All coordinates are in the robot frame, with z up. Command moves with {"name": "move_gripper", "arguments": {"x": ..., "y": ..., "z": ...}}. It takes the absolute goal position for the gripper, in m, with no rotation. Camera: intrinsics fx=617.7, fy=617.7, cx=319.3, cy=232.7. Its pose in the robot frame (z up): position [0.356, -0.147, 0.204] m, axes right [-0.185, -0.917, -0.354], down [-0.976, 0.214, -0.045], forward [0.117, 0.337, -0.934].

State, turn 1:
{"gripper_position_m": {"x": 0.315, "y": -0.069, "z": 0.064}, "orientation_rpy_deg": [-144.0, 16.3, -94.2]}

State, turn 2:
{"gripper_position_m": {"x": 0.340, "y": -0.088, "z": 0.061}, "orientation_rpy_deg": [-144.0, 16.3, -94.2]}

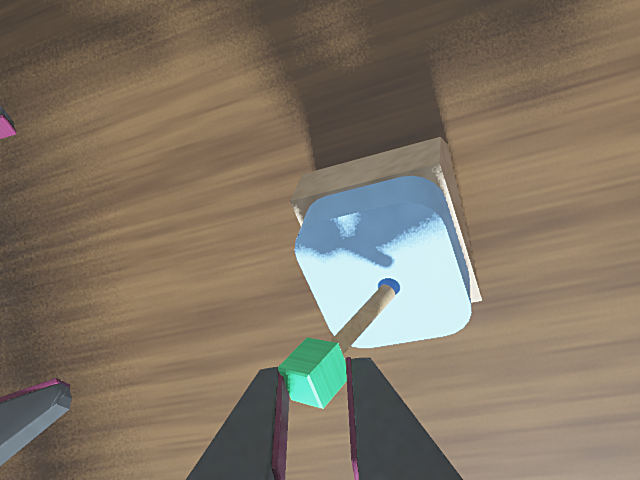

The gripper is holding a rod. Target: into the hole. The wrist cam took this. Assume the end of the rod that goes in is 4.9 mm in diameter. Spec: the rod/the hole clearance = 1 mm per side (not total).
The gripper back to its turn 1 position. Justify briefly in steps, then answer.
Now at {"x": 0.340, "y": -0.088, "z": 0.061}
Move by {"x": -0.025, "y": 0.019, "z": 0.003}
x: 0.340 - 0.025 = 0.315
y: -0.088 + 0.019 = -0.069
z: 0.061 + 0.003 = 0.064
Final answer: {"name": "move_gripper", "arguments": {"x": 0.315, "y": -0.069, "z": 0.064}}
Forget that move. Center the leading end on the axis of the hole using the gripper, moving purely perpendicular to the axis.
{"name": "move_gripper", "arguments": {"x": 0.336, "y": -0.086, "z": 0.058}}
